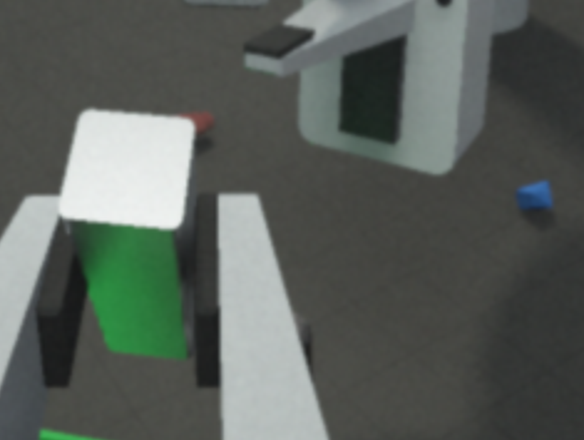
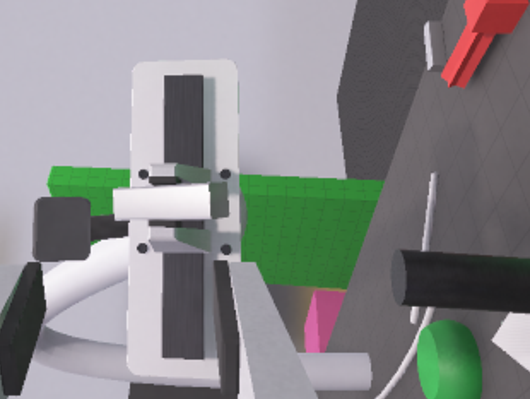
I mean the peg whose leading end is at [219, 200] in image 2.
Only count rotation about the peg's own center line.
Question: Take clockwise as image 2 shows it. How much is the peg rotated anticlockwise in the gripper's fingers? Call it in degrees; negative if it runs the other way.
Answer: +7

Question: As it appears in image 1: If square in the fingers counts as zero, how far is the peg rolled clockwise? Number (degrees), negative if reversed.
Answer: +7

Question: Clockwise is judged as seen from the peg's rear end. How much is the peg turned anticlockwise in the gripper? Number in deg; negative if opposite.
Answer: -7

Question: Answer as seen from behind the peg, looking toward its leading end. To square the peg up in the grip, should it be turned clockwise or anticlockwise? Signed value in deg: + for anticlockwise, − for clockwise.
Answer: +7
